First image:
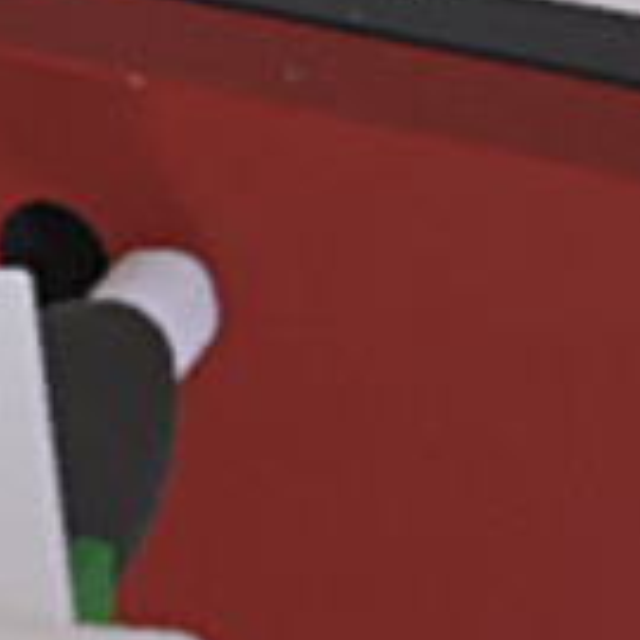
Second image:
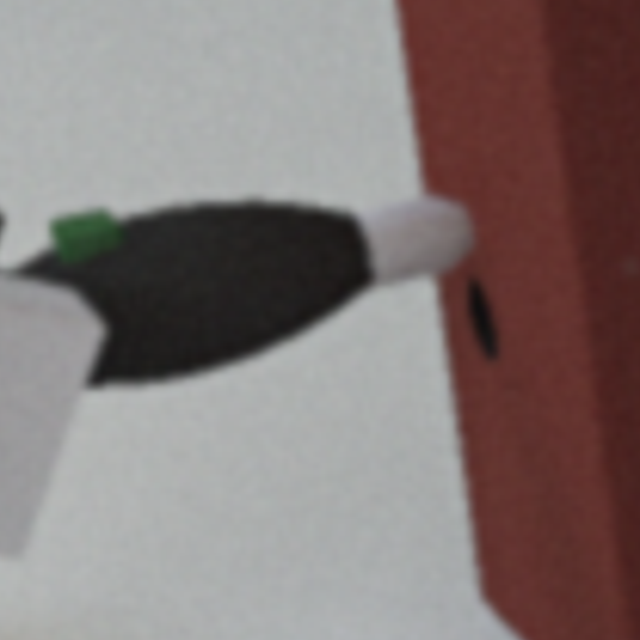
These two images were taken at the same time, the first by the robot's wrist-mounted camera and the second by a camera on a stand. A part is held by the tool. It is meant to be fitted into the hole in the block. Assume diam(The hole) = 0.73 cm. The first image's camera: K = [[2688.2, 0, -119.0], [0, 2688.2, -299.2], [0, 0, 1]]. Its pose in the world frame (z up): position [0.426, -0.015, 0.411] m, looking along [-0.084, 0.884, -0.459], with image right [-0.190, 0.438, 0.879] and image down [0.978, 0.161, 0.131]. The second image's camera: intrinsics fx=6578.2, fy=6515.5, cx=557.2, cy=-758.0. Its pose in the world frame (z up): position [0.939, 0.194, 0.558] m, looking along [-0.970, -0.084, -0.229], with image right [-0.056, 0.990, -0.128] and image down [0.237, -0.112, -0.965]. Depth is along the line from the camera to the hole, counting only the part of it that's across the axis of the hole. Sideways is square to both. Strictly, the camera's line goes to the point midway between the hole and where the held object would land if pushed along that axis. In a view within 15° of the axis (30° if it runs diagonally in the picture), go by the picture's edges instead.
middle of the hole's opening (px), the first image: (52, 258)
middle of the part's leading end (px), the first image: (179, 283)
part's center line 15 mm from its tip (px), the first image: (76, 407)
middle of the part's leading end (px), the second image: (464, 227)
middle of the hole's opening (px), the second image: (482, 320)
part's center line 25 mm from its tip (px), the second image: (169, 294)
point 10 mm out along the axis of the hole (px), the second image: (366, 350)
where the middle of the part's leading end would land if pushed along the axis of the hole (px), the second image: (467, 227)
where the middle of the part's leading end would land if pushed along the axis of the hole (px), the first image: (180, 281)

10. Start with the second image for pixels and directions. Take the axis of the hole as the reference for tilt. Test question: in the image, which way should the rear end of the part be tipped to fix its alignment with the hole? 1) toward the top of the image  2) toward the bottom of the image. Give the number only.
2

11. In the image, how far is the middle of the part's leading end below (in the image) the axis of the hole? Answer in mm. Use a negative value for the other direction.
-7.6

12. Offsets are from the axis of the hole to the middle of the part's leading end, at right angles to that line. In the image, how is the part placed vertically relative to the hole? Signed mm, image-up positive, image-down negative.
+7.6 mm

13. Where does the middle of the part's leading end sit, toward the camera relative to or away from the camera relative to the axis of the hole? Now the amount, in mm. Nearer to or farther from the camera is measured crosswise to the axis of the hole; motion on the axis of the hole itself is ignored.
toward, 2.6 mm

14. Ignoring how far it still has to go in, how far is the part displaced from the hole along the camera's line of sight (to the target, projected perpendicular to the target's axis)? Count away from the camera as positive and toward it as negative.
-2.6 mm
